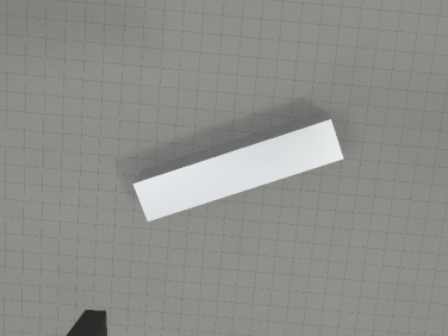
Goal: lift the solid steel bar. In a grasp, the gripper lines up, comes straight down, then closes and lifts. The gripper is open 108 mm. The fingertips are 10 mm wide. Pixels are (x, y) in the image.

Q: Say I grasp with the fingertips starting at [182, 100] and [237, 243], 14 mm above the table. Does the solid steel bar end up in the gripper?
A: Yes.
